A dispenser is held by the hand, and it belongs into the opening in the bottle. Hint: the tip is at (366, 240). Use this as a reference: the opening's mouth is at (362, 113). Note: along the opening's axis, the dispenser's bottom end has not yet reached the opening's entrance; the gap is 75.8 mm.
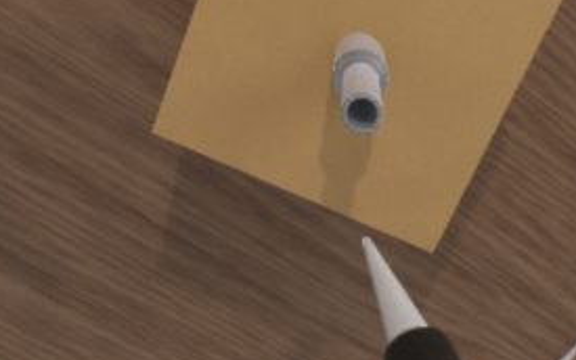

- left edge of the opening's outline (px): (346, 114)
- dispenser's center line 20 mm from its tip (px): (384, 281)
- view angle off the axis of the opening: 13°
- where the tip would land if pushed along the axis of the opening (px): (362, 147)
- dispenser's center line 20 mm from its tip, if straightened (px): (367, 277)
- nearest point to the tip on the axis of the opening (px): (366, 195)
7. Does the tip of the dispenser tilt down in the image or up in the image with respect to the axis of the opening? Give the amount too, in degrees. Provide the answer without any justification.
3° up
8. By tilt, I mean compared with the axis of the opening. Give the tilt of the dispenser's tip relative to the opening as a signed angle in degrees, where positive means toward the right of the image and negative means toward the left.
-9°
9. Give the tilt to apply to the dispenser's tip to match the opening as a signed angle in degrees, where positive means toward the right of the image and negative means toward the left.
+9°
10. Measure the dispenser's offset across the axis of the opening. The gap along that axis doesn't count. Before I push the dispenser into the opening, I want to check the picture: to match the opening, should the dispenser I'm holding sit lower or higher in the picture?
higher
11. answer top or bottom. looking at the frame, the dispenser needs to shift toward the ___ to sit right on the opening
top
